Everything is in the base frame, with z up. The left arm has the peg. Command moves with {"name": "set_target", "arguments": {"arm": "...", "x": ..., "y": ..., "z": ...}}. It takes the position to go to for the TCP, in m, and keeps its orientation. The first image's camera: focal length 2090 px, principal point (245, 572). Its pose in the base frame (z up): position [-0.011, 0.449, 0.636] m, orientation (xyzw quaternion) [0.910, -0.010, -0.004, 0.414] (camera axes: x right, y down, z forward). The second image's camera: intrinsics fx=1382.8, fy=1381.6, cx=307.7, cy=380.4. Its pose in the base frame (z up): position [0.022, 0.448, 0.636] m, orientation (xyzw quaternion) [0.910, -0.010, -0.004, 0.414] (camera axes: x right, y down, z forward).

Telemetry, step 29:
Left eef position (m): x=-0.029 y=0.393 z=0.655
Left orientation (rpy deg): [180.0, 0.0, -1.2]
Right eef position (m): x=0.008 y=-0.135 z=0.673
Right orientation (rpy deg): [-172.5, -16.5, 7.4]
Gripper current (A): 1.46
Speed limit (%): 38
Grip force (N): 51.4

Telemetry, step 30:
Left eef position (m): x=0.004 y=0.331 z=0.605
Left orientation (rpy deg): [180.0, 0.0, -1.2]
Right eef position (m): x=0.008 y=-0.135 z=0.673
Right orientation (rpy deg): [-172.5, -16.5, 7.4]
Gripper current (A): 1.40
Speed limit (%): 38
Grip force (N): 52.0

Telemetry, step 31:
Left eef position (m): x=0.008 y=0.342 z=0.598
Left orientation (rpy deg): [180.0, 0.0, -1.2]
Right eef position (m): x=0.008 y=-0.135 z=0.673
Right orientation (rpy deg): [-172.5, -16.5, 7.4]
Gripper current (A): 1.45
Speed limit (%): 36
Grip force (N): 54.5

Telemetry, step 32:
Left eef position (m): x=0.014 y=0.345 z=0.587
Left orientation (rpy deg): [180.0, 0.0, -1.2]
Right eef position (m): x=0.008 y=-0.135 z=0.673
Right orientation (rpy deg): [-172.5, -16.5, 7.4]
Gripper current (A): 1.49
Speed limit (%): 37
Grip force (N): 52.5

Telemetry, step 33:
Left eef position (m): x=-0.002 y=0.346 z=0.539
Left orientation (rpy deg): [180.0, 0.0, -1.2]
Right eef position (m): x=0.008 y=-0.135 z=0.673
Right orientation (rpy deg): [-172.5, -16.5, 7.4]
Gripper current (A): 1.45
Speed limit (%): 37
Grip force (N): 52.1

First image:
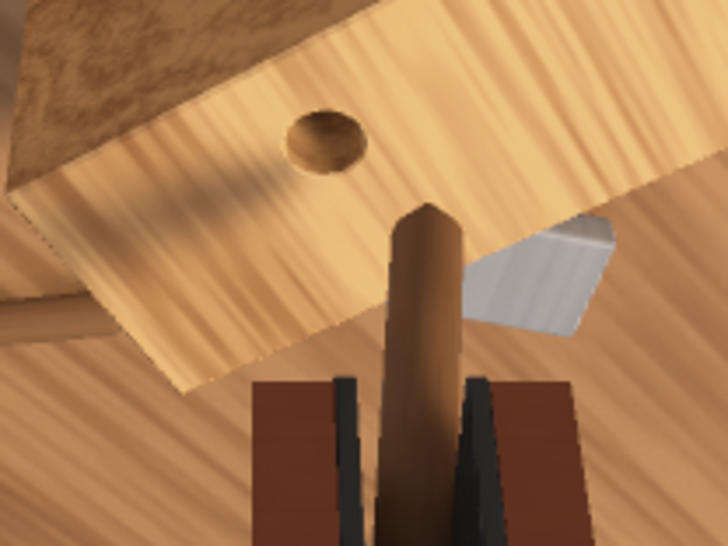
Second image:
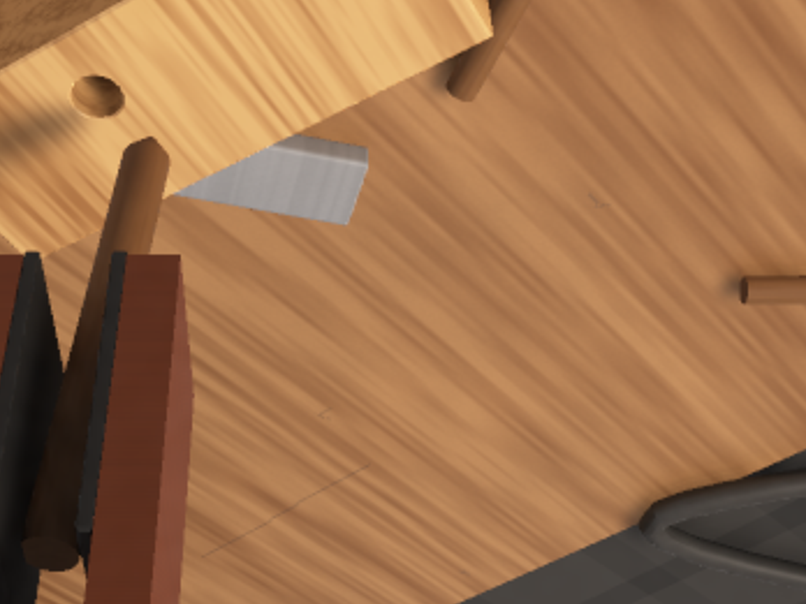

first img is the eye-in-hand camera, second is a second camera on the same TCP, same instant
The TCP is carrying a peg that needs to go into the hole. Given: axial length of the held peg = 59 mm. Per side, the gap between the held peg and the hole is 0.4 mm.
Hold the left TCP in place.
{"name": "set_target", "arguments": {"arm": "left", "x": -0.002, "y": 0.346, "z": 0.539}}
